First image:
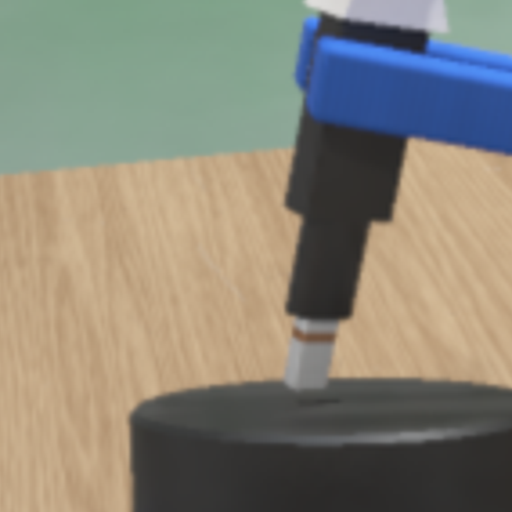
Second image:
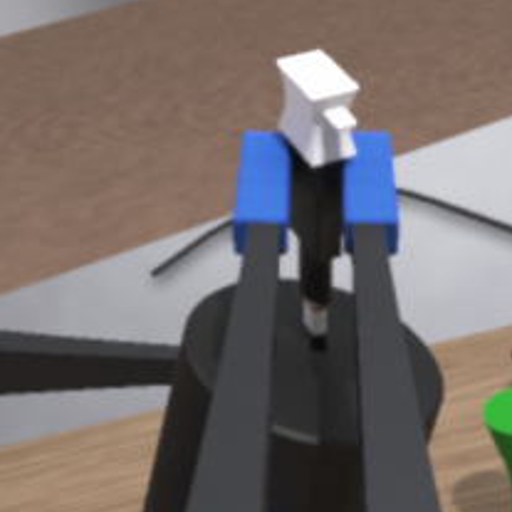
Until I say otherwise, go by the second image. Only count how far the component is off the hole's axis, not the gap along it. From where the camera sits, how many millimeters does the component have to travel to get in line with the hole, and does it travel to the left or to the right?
2 mm, to the right
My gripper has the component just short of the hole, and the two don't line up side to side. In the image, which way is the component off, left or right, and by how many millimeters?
Left, 2 mm
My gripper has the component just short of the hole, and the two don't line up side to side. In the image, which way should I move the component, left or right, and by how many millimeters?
Right, 2 mm
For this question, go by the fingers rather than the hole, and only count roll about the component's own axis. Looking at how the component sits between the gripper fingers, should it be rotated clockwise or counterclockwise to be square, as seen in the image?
Clockwise
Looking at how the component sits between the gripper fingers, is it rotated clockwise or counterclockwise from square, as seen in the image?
Counterclockwise
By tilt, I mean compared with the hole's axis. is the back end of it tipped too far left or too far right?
left
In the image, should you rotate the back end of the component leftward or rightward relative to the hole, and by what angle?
Rightward, 11°
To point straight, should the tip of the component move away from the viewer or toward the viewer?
toward
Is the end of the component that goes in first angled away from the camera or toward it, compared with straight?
away
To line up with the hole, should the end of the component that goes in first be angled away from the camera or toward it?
toward
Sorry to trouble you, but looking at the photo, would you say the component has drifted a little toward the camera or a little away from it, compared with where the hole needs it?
away
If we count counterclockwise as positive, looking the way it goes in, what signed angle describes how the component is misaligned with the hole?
27°
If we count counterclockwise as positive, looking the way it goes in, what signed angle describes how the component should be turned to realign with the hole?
-27°
